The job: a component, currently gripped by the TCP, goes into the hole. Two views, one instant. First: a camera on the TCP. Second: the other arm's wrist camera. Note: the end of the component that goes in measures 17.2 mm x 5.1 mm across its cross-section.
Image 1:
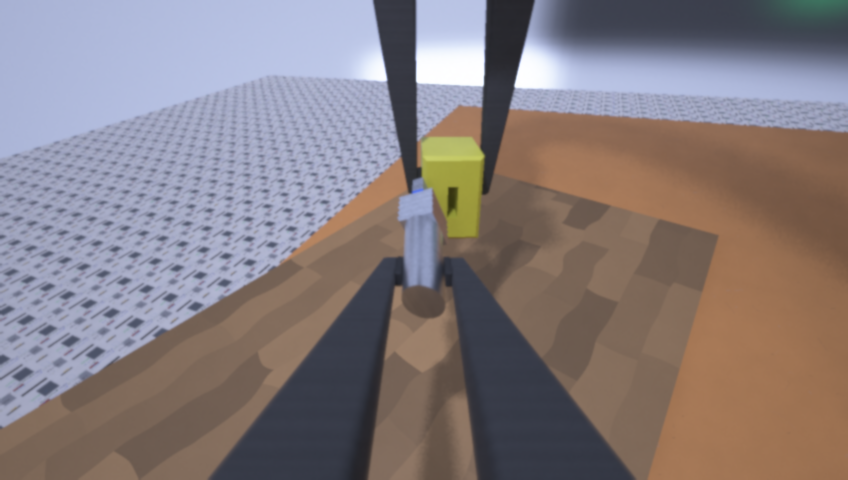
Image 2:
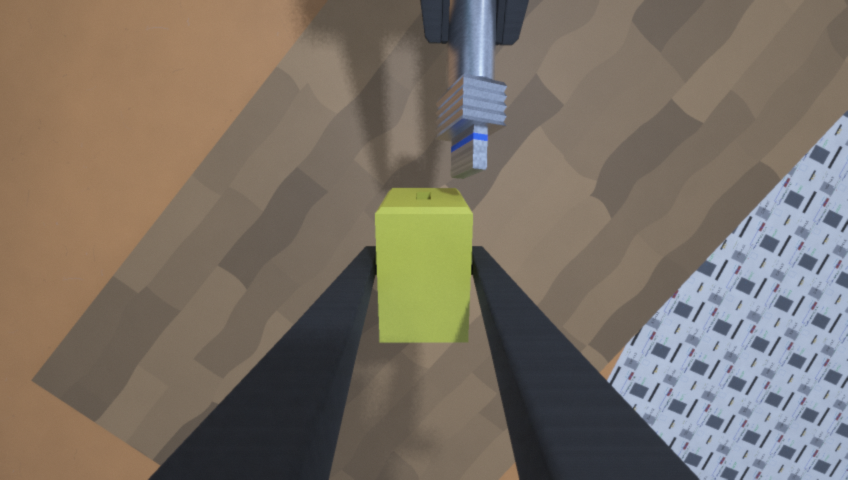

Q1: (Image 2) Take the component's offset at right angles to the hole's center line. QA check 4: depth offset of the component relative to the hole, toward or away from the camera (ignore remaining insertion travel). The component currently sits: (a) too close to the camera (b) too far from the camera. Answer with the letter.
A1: a

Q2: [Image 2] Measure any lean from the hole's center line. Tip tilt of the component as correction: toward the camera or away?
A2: As correction, the tip should be tilted 19° away from the camera.

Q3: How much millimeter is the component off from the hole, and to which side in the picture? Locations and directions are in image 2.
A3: 15.9 mm to the right
